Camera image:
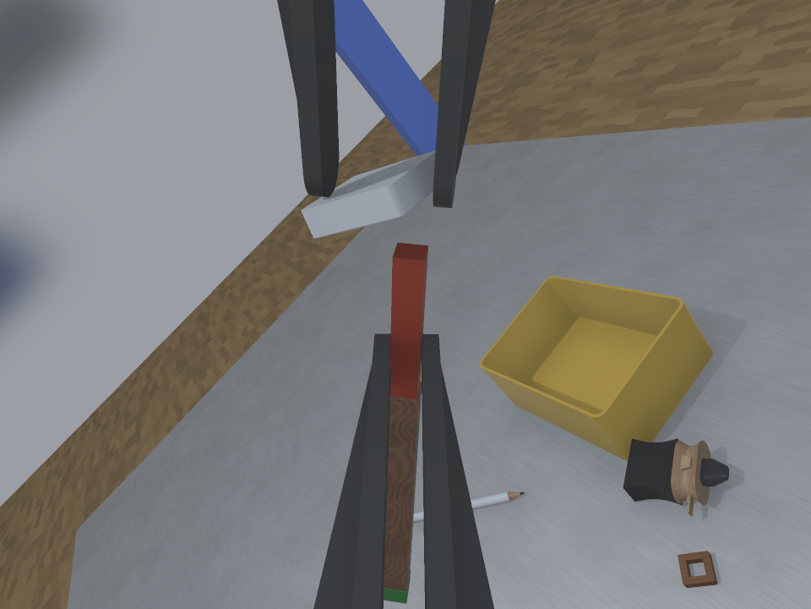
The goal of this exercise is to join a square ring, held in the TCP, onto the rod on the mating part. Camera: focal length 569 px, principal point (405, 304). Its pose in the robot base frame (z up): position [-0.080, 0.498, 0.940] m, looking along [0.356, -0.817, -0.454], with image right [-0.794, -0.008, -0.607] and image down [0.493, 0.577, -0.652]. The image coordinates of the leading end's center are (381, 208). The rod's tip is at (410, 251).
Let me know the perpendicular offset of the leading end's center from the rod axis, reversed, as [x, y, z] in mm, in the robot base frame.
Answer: [-5.8, 3.6, -4.6]
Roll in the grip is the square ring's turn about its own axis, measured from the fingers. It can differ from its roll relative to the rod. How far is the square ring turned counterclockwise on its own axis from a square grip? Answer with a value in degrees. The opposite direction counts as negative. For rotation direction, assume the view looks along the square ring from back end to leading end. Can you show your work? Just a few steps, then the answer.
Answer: Across its leading end, its midline runs from (340, 219) to (427, 196)
Square in the fingers, that would run from (333, 225) to (432, 190)
So it's rolled about 19° clockwise
Final answer: -19
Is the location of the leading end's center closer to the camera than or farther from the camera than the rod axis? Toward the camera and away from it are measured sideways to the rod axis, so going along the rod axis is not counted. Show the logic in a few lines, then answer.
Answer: Leading end at (381, 208), rod at (410, 251)
Gap along the axis ≈ 9.6 mm
Pushed straight on, it lands at (381, 243)
Its miss has a component of 7.0 px farther from the camera
Scale that way ≈ 1.89 px/mm
Offset = 7.0 / 1.89 = 3.7 mm
Final answer: farther
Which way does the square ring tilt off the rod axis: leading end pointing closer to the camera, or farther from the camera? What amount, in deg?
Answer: 12° closer
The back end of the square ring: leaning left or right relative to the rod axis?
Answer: left
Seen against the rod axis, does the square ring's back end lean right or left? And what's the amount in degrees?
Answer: 23° left
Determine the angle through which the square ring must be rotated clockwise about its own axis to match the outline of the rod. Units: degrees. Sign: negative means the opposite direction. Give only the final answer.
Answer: -17
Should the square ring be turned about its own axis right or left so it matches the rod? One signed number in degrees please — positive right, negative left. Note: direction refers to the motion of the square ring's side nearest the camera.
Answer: 17
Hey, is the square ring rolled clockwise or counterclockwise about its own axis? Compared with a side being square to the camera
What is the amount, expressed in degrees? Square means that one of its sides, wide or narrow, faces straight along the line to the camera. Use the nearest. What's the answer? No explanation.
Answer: 34° clockwise
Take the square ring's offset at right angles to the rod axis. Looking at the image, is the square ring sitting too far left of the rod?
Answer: Yes
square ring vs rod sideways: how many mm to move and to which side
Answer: 7.4 mm, right
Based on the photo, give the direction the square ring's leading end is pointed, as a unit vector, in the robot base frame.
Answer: [0.27, 0.21, -0.94]
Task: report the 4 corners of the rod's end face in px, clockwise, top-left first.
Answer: (397, 242), (428, 245), (424, 260), (392, 257)
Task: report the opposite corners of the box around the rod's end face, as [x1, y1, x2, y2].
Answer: [392, 242, 428, 260]
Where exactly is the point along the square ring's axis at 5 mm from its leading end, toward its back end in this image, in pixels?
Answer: (374, 189)
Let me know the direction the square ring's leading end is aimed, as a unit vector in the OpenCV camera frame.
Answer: [0.36, 0.86, 0.35]
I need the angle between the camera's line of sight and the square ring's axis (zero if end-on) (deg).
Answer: 79
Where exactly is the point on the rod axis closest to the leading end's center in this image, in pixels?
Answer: (412, 215)
